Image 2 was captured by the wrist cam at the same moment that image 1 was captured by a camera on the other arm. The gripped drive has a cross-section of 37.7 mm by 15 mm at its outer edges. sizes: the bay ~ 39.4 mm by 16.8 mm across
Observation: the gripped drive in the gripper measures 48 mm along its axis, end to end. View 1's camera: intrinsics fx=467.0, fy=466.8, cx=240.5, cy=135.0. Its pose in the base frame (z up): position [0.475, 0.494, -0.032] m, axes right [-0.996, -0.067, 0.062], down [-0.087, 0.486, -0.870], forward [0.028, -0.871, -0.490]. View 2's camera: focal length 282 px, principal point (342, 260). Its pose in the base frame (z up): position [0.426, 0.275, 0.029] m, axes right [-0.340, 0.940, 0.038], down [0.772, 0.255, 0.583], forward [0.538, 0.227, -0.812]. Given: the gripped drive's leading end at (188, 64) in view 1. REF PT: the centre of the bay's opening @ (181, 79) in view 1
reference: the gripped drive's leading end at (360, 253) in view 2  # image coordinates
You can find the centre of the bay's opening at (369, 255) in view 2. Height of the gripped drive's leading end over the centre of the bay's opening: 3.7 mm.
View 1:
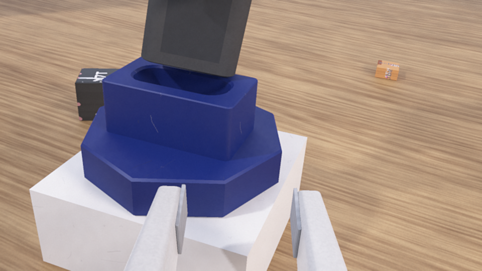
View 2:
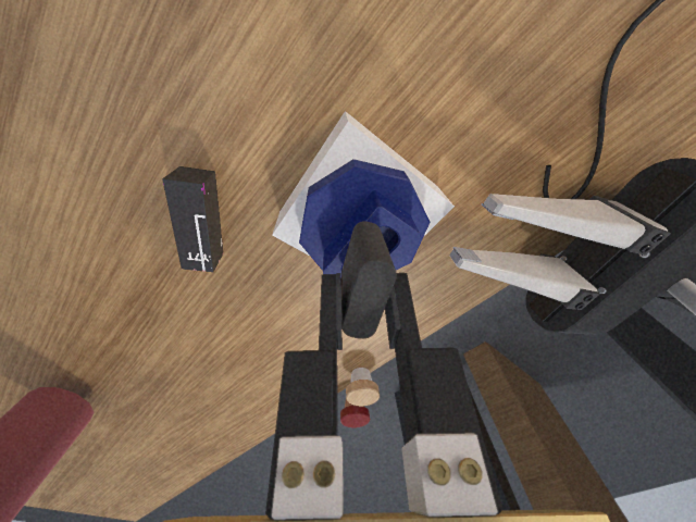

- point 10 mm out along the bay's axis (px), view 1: (181, 54)
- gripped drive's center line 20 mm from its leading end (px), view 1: (197, 14)
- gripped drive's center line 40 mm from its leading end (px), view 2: (366, 292)
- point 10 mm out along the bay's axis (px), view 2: (372, 265)
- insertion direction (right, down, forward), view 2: [-0.04, -0.58, 0.81]
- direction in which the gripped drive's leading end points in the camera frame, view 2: [-0.01, -0.44, 0.90]
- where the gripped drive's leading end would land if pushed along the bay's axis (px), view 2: (359, 250)
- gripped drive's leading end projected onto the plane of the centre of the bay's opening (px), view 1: (188, 72)

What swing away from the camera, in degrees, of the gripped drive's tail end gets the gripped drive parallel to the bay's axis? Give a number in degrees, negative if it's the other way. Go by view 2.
10

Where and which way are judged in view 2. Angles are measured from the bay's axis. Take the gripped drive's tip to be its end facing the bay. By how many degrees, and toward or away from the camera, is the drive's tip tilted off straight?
10 degrees, away from the camera.

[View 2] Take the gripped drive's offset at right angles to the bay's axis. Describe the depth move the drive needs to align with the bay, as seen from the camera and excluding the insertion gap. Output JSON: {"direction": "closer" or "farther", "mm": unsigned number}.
{"direction": "farther", "mm": 4.8}

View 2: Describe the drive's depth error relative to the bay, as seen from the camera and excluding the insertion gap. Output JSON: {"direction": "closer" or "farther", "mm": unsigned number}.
{"direction": "closer", "mm": 4.8}

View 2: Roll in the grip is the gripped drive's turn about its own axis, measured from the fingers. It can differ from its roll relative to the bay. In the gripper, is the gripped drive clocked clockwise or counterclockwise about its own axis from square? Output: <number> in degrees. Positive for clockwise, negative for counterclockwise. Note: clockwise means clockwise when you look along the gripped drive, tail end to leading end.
15

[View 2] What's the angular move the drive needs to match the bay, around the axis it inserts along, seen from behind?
22 degrees clockwise
